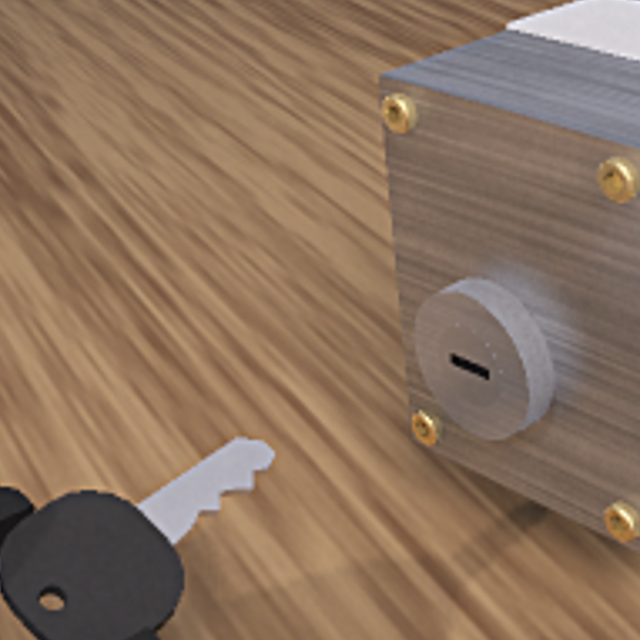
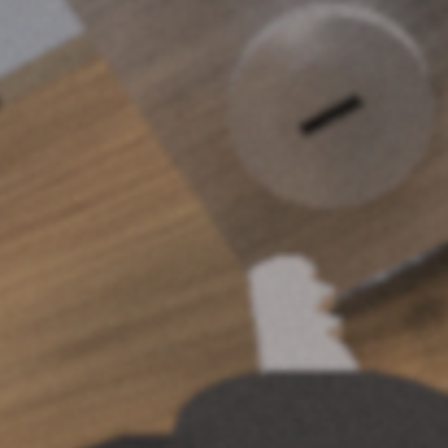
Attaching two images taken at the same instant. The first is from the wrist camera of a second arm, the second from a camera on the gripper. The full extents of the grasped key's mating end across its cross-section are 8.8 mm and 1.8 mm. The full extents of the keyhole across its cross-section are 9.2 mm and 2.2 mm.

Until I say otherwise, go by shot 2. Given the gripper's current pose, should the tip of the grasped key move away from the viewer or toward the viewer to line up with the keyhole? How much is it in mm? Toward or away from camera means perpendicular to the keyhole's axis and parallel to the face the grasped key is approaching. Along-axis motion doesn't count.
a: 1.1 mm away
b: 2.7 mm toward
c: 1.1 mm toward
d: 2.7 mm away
b

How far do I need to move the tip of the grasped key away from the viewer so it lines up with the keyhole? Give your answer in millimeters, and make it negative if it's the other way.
-2.7

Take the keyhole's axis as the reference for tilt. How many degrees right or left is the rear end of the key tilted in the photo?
6° right.

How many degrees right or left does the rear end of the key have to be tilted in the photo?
6° left.

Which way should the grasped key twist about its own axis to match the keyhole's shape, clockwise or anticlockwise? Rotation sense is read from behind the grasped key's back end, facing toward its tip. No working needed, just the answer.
anticlockwise

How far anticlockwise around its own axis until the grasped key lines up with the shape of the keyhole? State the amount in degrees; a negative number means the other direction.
+32

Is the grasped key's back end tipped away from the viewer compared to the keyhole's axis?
no

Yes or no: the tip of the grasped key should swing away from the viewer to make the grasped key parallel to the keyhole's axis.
no

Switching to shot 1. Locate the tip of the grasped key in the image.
[268, 450]

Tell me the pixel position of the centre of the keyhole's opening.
[469, 366]

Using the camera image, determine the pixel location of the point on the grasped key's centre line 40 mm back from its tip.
[76, 585]

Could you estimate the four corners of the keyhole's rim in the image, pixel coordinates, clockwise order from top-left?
[450, 352], [488, 369], [489, 380], [451, 363]

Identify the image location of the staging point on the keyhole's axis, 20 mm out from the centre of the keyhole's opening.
[380, 414]

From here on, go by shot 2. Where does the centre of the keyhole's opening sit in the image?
[330, 115]

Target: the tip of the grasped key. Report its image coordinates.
[288, 264]

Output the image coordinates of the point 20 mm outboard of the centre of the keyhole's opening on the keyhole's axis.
[333, 173]

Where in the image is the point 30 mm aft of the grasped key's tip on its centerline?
[320, 416]

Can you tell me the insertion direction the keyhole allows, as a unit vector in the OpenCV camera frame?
[0.10, -0.43, 0.90]

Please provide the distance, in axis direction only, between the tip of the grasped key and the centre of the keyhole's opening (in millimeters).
38.5 mm

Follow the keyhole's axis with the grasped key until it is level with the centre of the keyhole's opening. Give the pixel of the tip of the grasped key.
[291, 135]

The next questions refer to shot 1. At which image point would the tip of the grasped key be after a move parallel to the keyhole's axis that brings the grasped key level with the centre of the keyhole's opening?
[445, 355]
